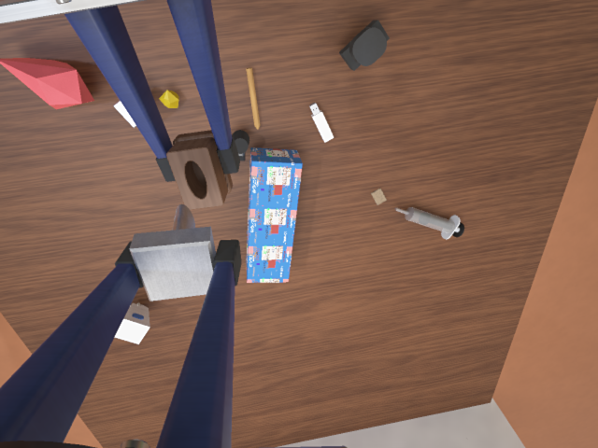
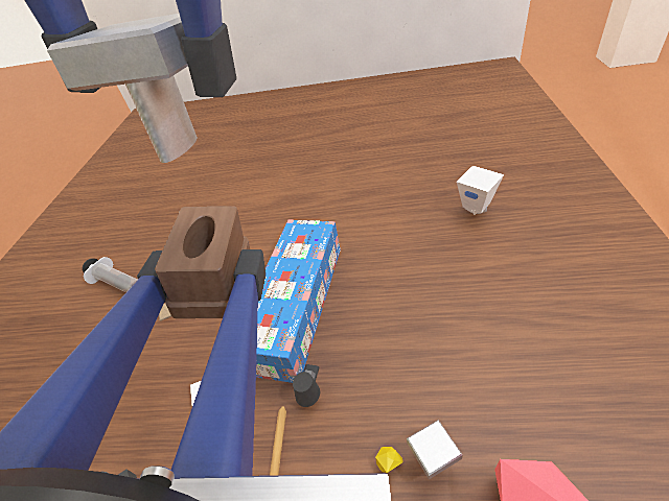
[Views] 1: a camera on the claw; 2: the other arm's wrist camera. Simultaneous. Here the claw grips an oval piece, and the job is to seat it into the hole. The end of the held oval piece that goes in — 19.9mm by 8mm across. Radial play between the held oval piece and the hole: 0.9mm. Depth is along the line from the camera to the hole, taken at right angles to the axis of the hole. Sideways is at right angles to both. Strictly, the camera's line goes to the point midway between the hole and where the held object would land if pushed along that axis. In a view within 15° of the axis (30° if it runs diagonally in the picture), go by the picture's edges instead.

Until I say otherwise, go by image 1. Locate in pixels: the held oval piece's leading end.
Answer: [185, 222]
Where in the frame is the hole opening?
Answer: [196, 180]
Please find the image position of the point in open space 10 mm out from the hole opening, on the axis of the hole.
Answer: [191, 189]
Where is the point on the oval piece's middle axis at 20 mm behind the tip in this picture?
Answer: [181, 251]
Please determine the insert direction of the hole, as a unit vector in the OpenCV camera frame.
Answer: [-0.01, -0.54, 0.84]
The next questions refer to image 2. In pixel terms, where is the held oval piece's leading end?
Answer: [179, 148]
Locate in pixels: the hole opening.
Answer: [199, 235]
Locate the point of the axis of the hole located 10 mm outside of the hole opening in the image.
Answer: [191, 212]
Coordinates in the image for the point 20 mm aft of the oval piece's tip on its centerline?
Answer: [150, 79]
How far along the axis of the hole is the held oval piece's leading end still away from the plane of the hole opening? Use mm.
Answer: 29 mm
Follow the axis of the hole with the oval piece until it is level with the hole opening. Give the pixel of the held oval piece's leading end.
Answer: [202, 222]
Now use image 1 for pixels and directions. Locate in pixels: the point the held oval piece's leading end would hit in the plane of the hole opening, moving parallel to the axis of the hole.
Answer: [200, 192]
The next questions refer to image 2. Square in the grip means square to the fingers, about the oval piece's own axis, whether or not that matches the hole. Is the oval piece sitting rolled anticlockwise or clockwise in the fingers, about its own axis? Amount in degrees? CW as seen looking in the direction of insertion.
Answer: 0°
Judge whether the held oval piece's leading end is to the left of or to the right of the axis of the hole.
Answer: Right
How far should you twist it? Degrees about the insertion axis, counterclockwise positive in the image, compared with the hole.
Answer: +8
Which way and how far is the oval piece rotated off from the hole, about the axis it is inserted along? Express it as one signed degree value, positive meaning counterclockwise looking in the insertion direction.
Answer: -8°
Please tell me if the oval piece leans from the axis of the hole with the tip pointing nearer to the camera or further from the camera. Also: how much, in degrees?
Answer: 9° nearer
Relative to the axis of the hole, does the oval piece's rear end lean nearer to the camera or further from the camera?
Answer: Further
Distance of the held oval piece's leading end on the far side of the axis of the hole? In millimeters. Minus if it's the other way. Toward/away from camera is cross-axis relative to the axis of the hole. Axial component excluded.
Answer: 6
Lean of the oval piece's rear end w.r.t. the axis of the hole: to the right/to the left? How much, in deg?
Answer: 5° left
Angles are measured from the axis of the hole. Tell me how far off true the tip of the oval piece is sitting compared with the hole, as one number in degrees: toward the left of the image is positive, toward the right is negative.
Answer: -5°
